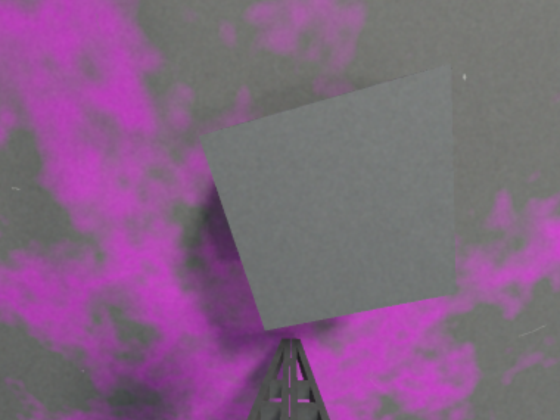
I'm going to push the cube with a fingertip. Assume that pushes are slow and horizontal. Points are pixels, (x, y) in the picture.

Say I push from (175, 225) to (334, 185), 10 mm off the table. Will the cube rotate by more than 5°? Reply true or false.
false
